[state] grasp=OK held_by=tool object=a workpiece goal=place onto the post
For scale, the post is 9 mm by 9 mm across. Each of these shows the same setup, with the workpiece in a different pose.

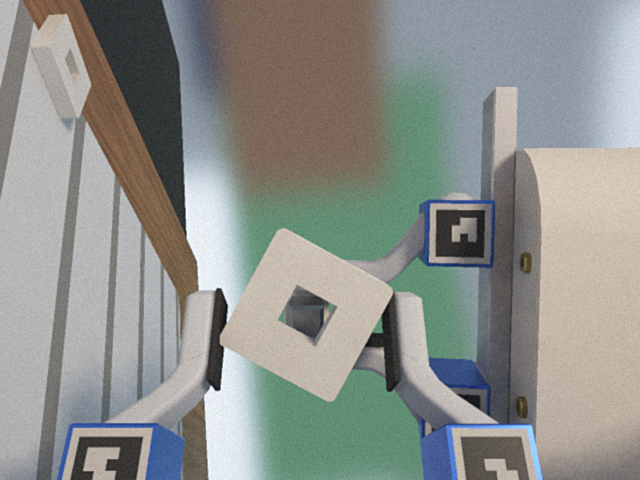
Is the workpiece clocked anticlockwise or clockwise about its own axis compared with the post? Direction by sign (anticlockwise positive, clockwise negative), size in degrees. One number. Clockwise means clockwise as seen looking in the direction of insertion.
-28
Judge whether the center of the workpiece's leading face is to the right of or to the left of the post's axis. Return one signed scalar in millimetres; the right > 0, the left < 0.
0
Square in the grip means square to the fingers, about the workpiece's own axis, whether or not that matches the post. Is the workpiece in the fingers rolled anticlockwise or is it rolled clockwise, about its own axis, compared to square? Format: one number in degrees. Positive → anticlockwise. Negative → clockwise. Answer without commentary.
-28
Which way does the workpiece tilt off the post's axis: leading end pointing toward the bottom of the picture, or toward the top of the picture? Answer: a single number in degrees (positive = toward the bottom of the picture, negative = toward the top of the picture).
0
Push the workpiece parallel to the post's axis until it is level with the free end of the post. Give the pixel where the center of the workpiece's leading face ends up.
(306, 307)

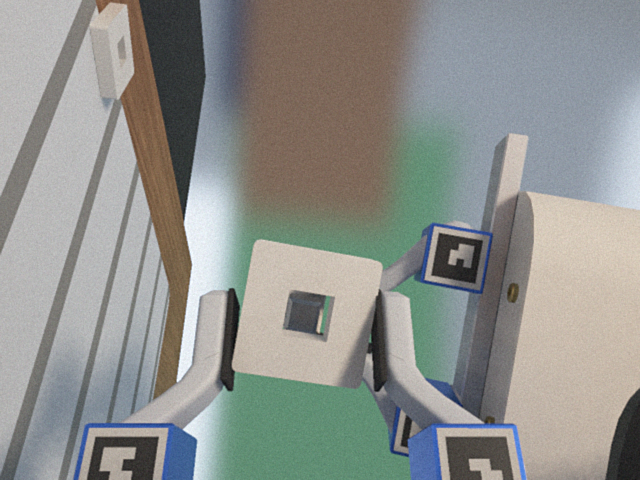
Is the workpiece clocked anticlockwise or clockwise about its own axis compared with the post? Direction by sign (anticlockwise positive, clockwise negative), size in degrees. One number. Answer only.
0
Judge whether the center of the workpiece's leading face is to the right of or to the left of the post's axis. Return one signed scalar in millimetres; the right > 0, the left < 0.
1
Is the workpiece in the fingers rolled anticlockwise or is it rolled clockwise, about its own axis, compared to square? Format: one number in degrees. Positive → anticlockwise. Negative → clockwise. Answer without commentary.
-10
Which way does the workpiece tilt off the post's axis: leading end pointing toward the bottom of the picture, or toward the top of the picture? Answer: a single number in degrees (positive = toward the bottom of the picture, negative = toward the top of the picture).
-3
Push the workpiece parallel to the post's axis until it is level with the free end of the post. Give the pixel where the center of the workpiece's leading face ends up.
(305, 305)

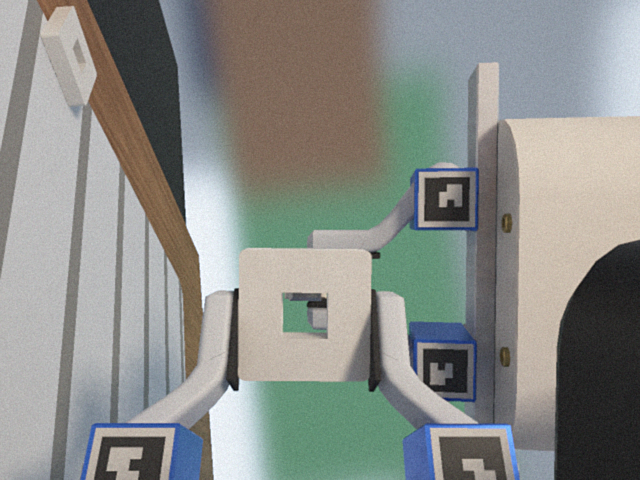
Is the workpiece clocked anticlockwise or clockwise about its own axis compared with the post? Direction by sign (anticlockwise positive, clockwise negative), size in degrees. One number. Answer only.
-1
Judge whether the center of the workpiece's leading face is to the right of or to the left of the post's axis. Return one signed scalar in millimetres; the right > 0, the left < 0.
0
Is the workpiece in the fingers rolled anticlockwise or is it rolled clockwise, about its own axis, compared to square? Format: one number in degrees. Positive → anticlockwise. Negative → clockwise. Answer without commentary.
0
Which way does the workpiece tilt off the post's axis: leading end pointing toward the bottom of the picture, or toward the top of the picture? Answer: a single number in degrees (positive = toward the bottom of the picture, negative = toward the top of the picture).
0
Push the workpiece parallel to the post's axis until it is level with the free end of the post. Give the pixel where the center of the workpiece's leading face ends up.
(305, 301)

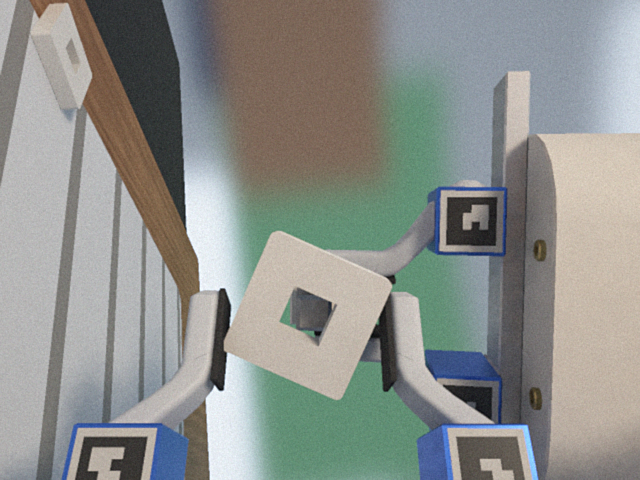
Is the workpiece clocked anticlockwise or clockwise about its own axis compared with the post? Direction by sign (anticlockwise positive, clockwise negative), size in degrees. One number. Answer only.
-23
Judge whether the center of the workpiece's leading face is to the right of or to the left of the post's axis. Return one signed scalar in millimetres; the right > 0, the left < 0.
-2
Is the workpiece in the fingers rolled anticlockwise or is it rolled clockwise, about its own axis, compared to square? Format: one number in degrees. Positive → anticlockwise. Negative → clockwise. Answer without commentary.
-23
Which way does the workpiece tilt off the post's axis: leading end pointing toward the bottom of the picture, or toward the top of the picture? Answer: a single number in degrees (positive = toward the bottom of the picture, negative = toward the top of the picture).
-1
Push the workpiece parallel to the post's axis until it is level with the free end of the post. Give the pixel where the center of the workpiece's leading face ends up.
(307, 310)

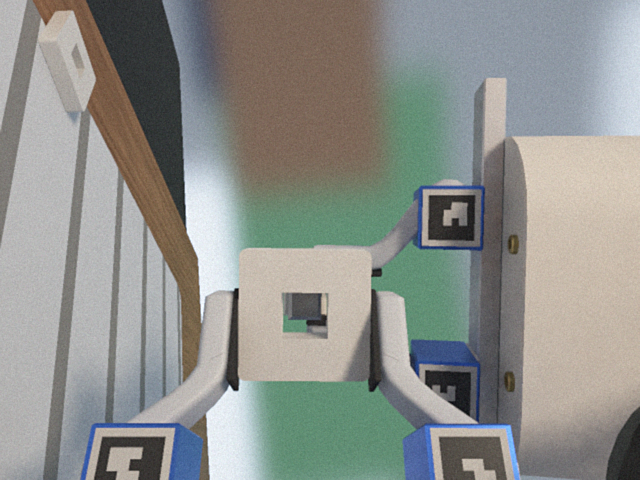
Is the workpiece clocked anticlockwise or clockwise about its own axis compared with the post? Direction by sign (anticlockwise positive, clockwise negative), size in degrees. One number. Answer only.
0
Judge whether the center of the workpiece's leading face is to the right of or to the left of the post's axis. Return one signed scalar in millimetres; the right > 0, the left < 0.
0
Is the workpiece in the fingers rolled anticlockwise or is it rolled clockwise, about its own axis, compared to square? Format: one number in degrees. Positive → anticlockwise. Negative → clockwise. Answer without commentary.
0
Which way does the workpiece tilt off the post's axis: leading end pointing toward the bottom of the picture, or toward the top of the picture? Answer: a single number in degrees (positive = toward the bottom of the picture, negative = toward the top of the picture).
0
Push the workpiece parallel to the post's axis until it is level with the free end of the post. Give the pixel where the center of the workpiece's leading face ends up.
(304, 303)

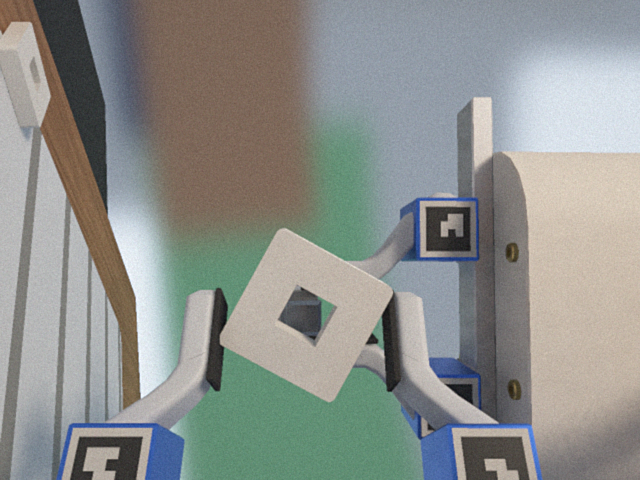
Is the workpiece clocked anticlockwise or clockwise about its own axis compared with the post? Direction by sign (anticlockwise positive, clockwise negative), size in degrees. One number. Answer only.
-28
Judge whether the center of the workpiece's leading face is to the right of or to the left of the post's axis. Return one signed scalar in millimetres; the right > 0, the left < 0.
0
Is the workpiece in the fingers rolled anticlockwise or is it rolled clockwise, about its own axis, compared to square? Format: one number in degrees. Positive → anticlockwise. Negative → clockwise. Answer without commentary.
-28
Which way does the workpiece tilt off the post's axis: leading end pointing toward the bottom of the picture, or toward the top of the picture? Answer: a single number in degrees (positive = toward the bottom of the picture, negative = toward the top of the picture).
-5
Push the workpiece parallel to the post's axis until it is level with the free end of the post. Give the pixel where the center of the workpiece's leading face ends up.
(303, 309)

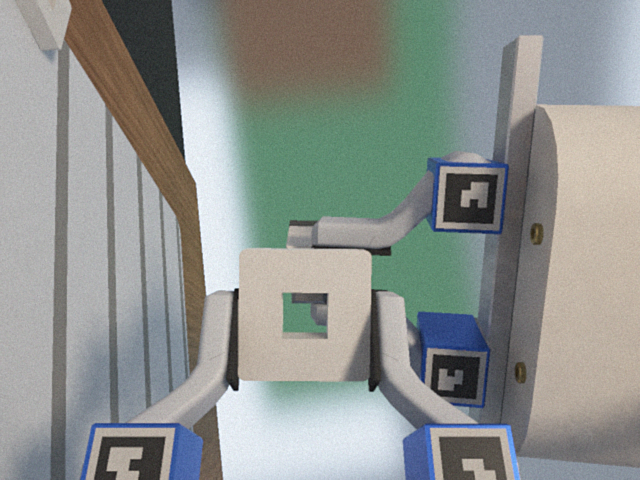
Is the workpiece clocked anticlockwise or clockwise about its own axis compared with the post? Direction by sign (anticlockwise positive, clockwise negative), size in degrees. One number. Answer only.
0
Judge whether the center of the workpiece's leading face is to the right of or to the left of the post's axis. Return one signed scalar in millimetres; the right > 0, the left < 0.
-1
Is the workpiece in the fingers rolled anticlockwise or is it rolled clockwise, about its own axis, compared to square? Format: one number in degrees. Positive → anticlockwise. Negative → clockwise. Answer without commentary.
0
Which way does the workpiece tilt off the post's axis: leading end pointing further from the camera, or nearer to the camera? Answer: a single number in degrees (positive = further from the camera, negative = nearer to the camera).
11
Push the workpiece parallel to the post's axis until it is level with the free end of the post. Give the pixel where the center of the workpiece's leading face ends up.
(304, 305)

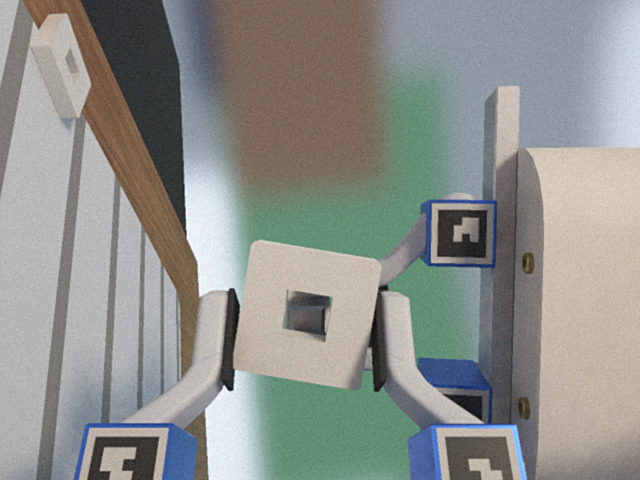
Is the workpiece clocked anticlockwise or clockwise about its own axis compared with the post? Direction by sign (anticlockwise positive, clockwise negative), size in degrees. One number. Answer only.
-9
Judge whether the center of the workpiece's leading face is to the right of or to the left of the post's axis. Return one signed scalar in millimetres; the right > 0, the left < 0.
0
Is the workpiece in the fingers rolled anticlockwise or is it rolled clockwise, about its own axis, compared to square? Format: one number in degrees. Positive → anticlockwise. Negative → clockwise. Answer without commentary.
-9
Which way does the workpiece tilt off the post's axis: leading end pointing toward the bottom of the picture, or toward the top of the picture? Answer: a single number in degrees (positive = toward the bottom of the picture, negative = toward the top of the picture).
0
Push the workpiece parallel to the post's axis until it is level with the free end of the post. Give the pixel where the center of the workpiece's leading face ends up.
(307, 308)
